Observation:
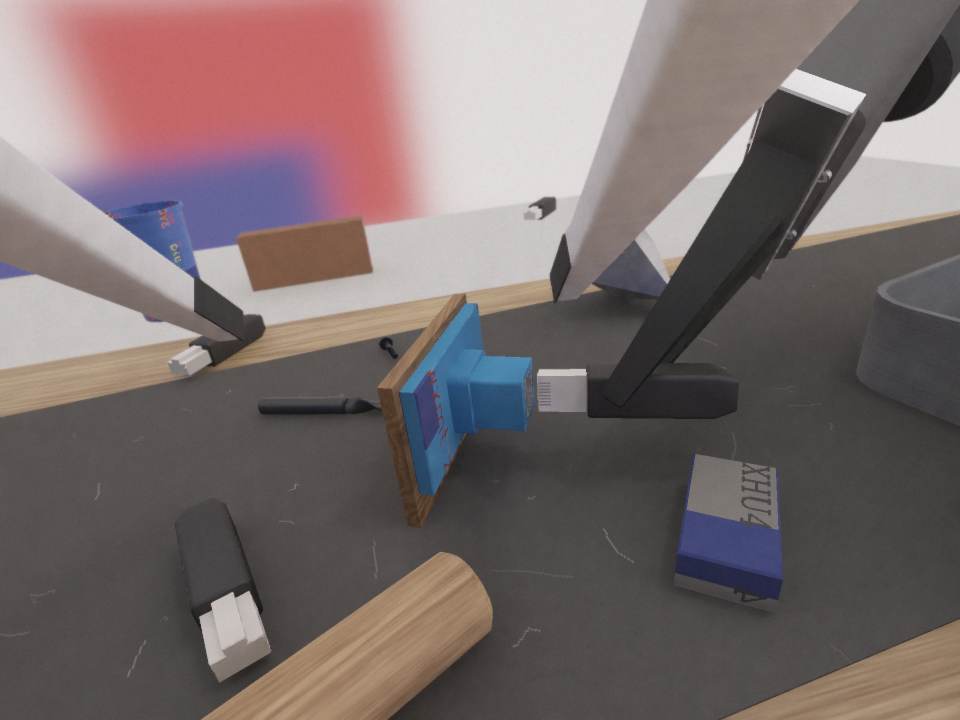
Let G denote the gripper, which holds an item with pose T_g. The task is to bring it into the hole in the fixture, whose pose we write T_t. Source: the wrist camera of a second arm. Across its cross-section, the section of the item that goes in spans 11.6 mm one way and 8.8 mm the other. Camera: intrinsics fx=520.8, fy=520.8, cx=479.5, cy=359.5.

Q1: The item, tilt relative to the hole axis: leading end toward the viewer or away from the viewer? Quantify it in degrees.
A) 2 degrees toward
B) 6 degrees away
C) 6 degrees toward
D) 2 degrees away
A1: C
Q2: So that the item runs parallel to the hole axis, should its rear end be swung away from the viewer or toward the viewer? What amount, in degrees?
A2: Toward, 6 degrees
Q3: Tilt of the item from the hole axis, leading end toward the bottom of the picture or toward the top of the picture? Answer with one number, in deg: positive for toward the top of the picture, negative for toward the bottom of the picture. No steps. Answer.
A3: -3
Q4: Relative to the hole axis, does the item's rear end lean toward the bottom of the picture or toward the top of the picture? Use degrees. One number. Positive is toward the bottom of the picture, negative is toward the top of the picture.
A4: -3
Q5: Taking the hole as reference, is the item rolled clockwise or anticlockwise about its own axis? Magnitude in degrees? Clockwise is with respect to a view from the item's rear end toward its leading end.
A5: Clockwise, 12 degrees
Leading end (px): (538, 390)
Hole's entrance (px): (528, 393)
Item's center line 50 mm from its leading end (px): (707, 390)
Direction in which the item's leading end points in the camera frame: [-0.99, 0.01, 0.17]
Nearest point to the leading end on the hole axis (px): (538, 394)
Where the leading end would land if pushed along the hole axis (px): (528, 389)
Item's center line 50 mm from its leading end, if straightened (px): (711, 399)
